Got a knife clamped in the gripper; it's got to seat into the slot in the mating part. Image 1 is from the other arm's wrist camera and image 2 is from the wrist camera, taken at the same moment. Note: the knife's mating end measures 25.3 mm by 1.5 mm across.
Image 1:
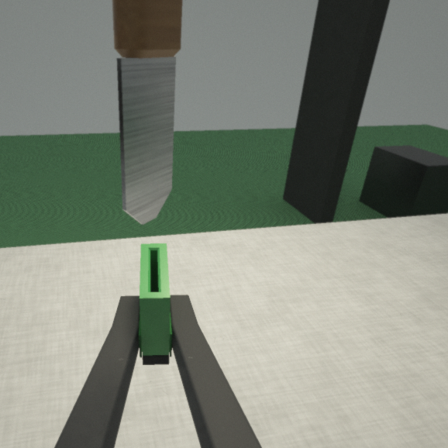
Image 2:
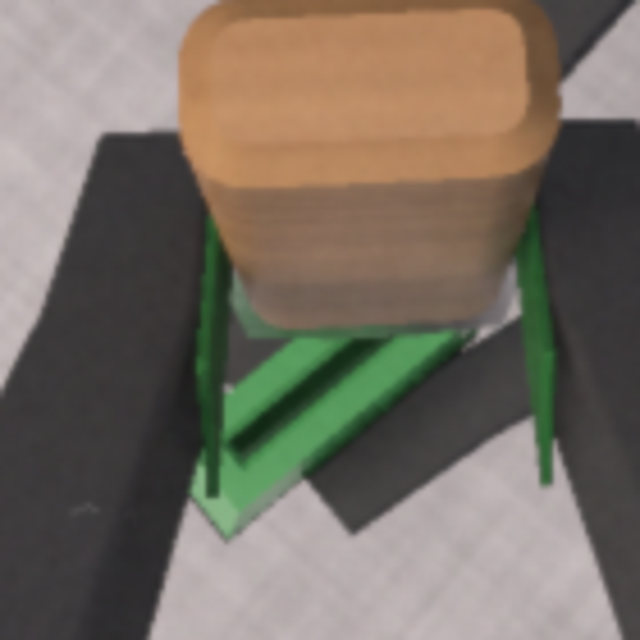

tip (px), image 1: [148, 220]
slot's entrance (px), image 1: [154, 268]
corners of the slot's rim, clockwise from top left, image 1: [150, 248], [157, 248], [158, 290], [150, 290]
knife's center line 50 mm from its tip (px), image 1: [148, 55]
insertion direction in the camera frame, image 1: [-0.01, 0.78, 0.62]
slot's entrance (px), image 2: [330, 373]
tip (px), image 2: [376, 334]
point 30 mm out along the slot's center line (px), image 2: [354, 324]
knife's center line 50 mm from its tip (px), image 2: [374, 260]
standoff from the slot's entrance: 22.7 mm
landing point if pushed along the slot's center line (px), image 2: [356, 370]
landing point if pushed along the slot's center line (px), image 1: [150, 272]

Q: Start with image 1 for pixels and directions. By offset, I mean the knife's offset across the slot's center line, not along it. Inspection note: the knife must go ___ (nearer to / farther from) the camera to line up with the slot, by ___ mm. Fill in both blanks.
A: Farther from, 2.5 mm

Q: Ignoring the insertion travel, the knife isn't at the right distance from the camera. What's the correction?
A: Move it farther from the camera.

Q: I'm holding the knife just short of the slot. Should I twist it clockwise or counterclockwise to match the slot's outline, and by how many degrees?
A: Counterclockwise, 37 degrees.

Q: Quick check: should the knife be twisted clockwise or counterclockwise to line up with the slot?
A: counterclockwise

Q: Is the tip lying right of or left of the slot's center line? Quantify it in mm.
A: left, 1.6 mm

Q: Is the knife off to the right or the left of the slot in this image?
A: The left

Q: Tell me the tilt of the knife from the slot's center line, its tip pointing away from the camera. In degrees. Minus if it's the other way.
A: -7

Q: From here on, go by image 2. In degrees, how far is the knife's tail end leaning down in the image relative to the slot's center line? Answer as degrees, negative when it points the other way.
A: 3
